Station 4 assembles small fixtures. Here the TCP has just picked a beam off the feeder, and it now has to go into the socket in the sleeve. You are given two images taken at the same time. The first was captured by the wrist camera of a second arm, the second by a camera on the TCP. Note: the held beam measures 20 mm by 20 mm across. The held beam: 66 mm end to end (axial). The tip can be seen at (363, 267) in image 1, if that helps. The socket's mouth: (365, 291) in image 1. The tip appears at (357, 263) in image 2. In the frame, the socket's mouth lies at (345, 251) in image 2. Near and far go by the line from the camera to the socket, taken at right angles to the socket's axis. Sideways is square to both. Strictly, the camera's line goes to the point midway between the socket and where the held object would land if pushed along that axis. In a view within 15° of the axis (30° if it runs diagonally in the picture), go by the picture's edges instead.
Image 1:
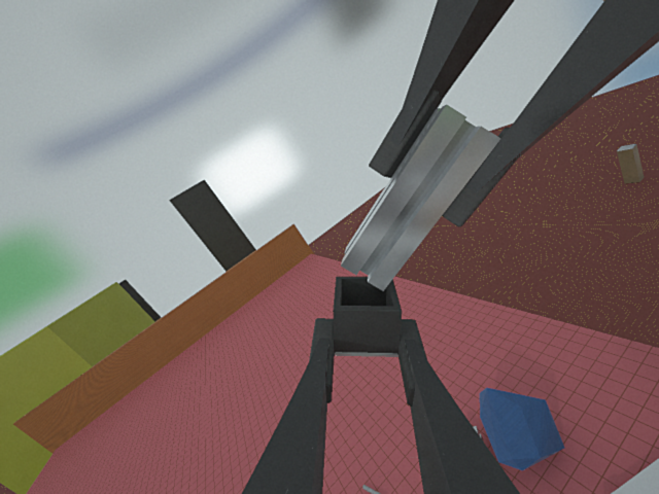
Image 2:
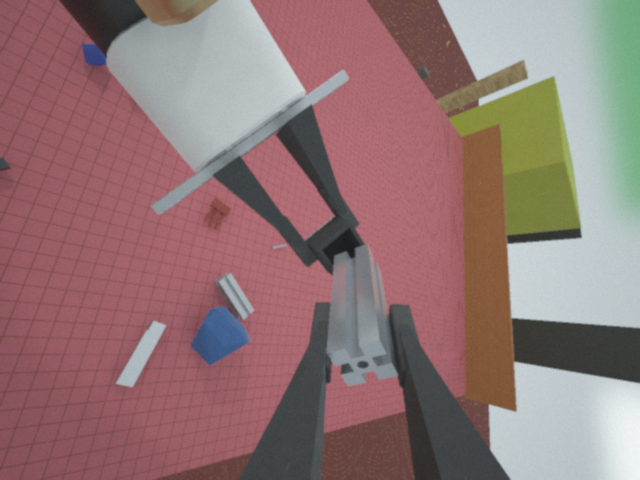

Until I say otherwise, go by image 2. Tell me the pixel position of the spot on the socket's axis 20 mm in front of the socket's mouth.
(362, 261)
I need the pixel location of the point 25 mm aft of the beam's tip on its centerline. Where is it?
(359, 292)
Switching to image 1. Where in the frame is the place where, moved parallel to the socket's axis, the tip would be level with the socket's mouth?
(363, 282)
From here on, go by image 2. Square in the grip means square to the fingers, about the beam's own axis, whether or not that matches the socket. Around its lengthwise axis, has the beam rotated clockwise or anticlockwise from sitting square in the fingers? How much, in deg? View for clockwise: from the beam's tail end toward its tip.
24 deg anticlockwise
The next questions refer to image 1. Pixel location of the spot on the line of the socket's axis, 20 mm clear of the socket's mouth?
(366, 247)
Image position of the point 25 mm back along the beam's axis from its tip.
(396, 220)
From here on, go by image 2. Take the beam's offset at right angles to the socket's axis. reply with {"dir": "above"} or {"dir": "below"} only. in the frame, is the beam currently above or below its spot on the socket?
{"dir": "below"}
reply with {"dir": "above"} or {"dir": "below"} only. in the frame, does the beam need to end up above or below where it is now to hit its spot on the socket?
{"dir": "above"}
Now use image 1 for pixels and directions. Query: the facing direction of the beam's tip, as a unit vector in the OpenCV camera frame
[-0.48, 0.78, 0.40]
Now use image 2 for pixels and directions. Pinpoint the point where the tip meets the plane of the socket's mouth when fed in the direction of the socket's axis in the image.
(351, 260)
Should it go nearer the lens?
Yes
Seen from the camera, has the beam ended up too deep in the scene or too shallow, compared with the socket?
Too deep
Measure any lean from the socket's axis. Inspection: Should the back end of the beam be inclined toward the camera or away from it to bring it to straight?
The back end should be inclined 14° away from the camera.
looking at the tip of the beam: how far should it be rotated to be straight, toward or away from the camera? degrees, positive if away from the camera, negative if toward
-14°
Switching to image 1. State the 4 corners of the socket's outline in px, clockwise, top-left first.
(341, 278), (387, 279), (393, 306), (340, 305)
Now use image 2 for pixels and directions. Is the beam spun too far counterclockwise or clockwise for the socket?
Clockwise
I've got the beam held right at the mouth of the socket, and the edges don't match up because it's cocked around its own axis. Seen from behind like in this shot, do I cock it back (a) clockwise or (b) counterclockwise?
b
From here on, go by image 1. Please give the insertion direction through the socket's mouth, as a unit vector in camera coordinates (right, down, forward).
[0.03, 0.91, 0.40]
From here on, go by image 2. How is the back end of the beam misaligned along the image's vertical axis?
Tilted down
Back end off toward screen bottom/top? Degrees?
Toward screen bottom, 28°
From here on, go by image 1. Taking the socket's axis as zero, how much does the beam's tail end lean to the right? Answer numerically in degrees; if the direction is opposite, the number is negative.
31
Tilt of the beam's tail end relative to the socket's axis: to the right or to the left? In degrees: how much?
31 deg right
